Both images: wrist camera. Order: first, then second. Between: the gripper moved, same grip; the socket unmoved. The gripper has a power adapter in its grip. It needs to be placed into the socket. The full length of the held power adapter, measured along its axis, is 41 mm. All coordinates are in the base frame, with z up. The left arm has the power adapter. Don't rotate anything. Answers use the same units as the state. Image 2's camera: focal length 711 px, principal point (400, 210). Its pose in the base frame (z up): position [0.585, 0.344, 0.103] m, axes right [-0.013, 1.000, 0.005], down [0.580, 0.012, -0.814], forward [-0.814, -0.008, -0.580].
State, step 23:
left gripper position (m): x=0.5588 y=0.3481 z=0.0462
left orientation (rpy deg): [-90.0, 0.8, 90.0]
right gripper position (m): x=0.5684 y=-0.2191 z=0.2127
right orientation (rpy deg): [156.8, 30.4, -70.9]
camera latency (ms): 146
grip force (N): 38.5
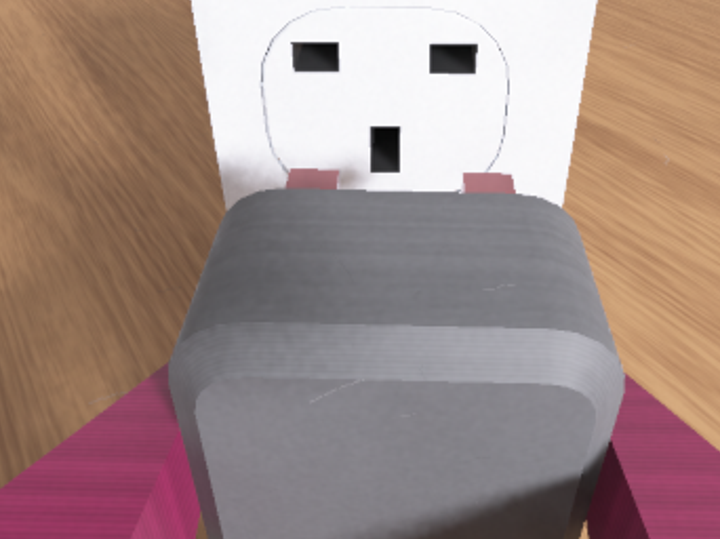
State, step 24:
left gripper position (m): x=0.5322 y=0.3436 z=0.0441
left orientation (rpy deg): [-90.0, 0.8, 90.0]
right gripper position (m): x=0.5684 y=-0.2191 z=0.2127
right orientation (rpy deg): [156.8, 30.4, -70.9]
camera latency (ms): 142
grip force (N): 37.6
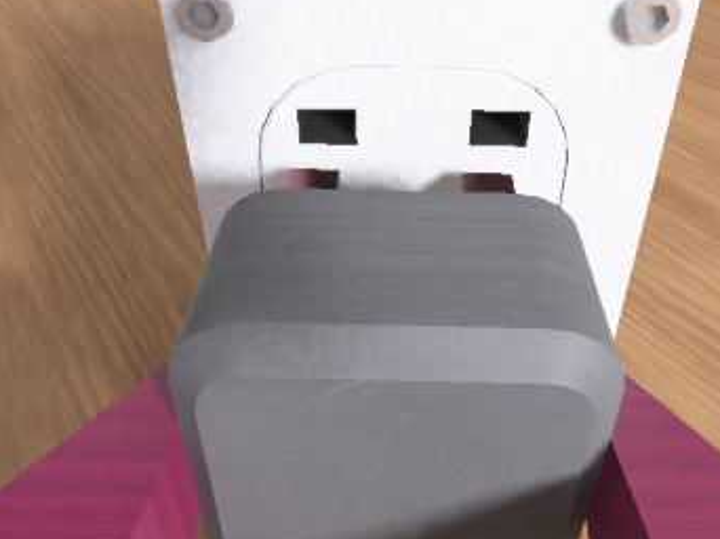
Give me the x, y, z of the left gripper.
x=0.5322 y=0.3436 z=0.0441
